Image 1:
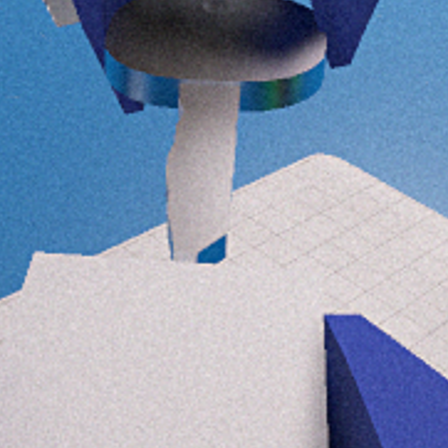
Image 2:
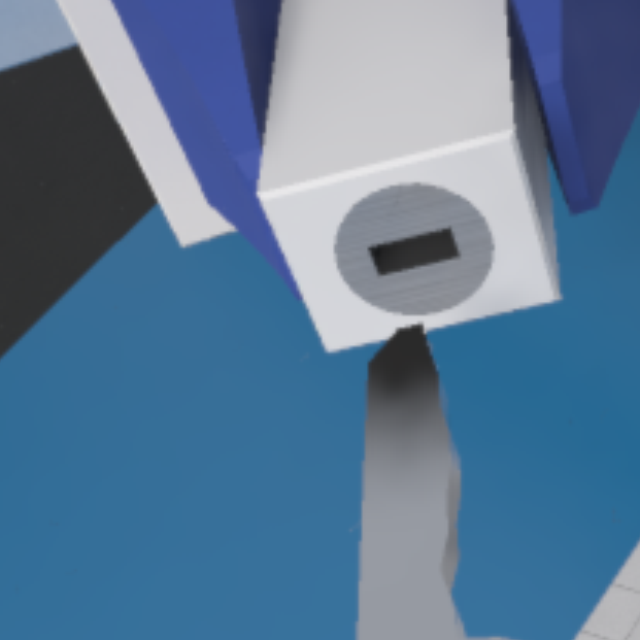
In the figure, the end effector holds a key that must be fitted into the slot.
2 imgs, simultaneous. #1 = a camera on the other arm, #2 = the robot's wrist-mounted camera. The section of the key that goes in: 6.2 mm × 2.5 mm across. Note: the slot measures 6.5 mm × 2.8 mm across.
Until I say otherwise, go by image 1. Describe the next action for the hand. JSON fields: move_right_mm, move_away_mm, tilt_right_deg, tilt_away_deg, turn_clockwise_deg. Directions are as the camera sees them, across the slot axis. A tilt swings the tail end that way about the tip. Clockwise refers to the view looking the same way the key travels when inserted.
{"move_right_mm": 0.1, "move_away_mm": 0.0, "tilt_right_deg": 0, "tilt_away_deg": 0, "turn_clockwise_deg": 0}
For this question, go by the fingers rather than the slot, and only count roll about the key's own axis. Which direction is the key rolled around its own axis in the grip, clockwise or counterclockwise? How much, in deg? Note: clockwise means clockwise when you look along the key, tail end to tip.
Counterclockwise, 17°
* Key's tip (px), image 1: [185, 264]
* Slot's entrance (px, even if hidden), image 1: [175, 348]
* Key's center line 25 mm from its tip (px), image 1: [206, 115]
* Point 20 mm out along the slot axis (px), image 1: [196, 199]
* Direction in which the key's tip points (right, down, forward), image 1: [-0.11, 0.51, -0.85]
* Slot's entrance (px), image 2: [414, 251]
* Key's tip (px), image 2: [415, 338]
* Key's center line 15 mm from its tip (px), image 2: [414, 489]
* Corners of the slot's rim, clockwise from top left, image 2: [367, 247], [450, 226], [460, 256], [378, 276]
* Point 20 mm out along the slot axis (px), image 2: [412, 434]
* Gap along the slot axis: 10 mm
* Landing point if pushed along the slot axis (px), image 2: [415, 251]
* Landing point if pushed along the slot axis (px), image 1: [173, 347]
